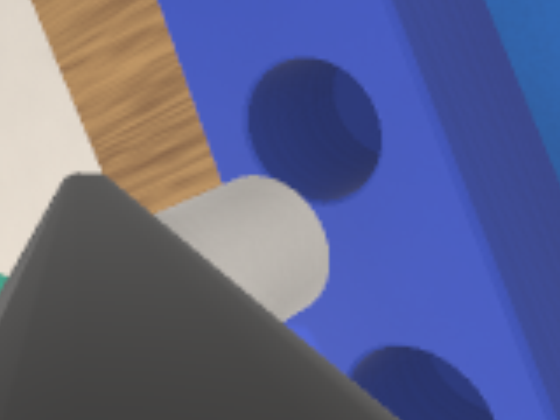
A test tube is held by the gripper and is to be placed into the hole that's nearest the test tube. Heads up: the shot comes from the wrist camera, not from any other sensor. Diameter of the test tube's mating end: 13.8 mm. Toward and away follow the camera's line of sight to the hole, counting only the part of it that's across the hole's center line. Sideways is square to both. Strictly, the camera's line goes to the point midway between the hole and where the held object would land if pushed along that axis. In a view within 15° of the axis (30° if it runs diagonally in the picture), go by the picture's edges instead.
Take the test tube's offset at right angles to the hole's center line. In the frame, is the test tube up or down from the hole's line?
It's down from the line in the frame.
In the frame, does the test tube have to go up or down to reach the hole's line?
It has to go up in the frame.
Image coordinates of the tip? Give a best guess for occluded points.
(271, 240)
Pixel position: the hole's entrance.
(309, 129)
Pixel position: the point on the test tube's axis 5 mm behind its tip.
(243, 255)
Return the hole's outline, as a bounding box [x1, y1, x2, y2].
[246, 58, 379, 201]
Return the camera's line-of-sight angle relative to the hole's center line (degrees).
31°
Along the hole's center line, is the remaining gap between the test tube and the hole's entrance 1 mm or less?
no
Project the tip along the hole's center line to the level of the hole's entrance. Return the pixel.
(327, 209)
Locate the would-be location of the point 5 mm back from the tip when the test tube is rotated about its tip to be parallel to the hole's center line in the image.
(244, 255)
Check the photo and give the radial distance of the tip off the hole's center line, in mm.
9 mm
